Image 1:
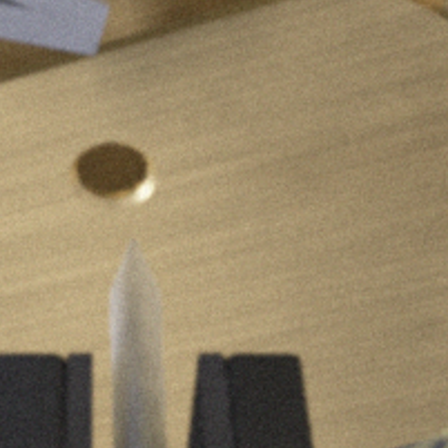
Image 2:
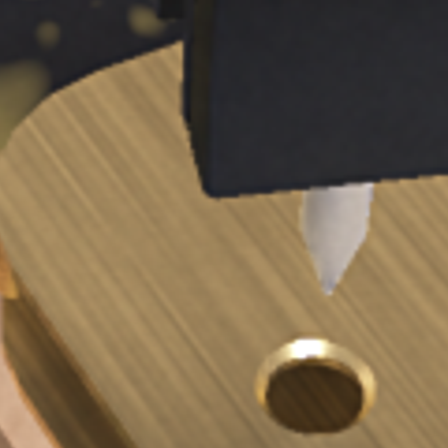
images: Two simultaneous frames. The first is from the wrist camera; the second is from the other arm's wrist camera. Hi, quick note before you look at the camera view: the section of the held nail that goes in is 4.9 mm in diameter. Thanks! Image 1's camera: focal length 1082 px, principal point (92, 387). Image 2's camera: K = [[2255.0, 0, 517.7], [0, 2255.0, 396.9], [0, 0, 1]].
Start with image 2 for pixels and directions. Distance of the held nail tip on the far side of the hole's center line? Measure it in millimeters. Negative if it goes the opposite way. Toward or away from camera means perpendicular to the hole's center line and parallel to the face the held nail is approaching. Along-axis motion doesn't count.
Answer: 2.2

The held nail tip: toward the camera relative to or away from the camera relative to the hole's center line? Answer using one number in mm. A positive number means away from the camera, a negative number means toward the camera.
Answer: 2.2
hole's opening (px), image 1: (112, 176)
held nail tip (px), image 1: (133, 241)
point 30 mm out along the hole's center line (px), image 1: (116, 401)
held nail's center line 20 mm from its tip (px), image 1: (138, 397)
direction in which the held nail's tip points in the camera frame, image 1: [0.00, -0.78, 0.62]
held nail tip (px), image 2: (327, 291)
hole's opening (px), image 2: (315, 387)
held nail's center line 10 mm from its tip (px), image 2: (336, 200)
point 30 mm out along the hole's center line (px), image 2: (343, 111)
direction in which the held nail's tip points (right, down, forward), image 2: [-0.13, 0.61, 0.78]
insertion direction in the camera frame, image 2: [-0.13, 0.61, 0.78]
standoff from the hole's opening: 9.0 mm
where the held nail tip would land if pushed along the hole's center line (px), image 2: (319, 366)
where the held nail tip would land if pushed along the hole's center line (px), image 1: (131, 182)

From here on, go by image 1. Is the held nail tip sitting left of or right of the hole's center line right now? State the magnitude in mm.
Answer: right, 2.0 mm

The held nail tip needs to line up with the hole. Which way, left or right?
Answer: left

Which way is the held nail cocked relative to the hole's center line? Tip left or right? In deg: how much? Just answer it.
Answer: 0 degrees
